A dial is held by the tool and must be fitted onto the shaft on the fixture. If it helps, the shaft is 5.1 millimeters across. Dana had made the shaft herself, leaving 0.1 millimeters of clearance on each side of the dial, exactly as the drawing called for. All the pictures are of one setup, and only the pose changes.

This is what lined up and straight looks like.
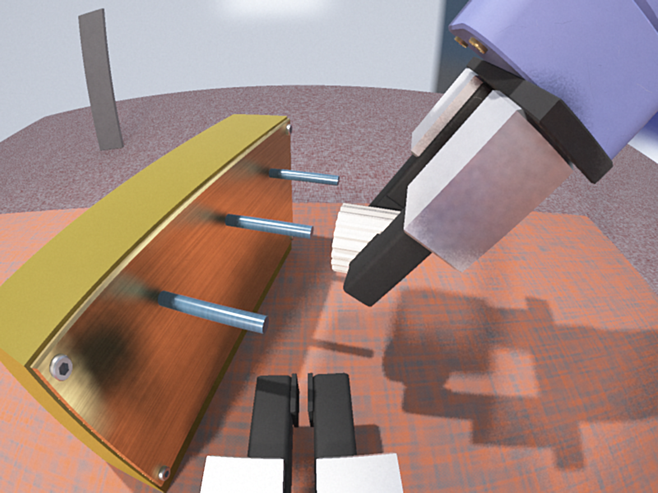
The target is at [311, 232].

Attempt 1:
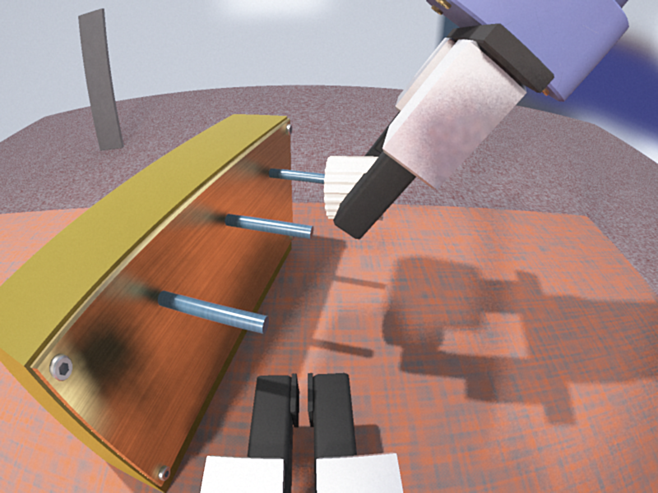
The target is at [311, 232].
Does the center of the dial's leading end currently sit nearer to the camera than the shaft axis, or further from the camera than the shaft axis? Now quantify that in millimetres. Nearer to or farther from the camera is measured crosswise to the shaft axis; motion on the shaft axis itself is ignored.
Further, 11.2 mm
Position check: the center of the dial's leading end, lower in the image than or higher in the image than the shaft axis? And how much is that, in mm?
Higher, 18.5 mm
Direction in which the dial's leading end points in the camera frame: [-0.99, -0.05, 0.16]

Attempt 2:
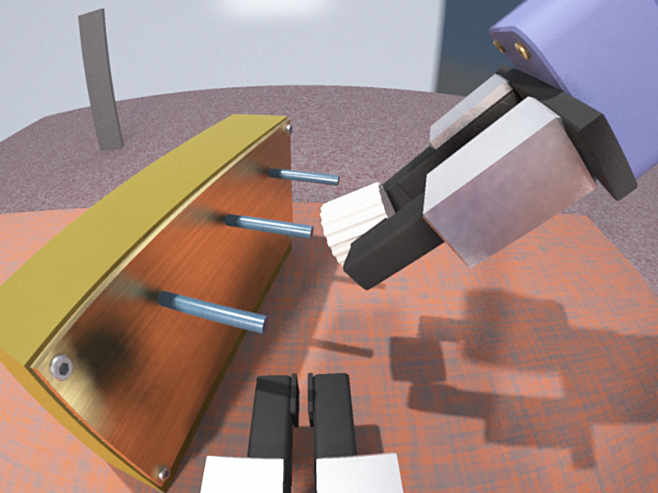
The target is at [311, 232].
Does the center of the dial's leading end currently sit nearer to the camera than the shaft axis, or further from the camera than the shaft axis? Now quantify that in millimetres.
Nearer, 0.1 mm
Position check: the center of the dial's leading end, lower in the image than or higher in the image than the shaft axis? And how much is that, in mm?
Higher, 0.1 mm
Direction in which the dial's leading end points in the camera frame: [-0.89, 0.33, 0.33]

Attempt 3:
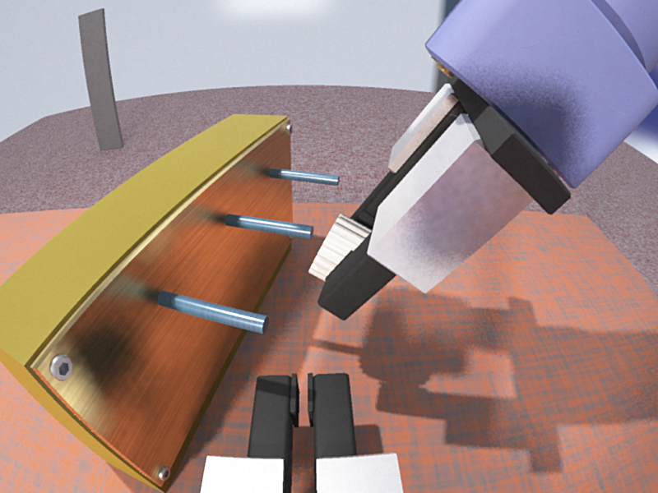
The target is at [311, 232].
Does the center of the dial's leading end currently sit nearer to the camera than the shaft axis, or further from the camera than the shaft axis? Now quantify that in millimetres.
Further, 1.8 mm
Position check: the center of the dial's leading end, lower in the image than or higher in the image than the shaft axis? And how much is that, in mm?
Lower, 3.1 mm
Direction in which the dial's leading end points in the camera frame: [-0.88, -0.48, 0.00]
